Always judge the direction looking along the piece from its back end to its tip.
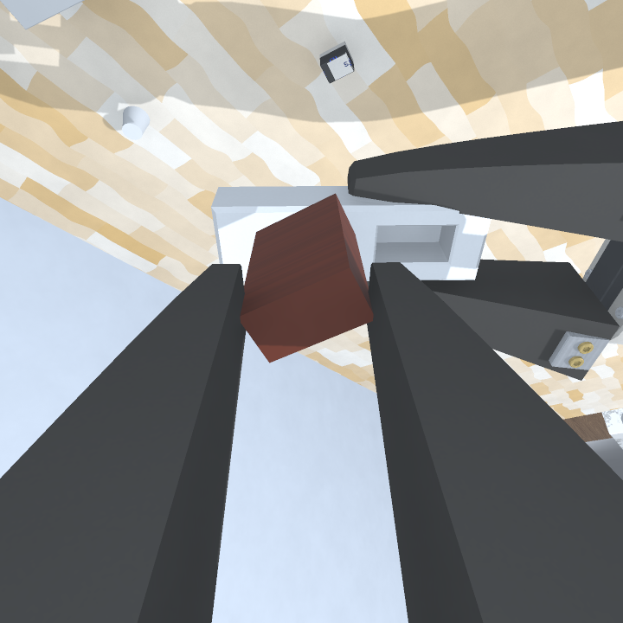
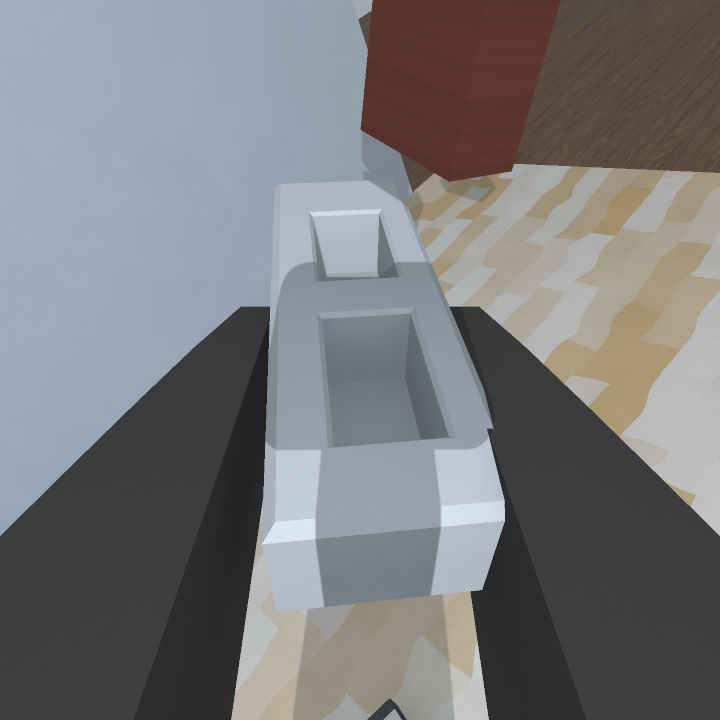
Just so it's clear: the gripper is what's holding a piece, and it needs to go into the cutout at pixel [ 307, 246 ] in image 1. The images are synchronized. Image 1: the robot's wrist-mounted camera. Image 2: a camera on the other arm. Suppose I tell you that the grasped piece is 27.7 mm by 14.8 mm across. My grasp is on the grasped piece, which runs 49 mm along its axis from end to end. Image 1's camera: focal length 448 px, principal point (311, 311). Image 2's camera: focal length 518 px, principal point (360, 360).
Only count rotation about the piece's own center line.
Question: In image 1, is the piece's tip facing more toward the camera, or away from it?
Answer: away
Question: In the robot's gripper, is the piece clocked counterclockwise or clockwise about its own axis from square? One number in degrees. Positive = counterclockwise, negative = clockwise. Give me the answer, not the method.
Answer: +26
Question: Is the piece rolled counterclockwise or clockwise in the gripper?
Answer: counterclockwise
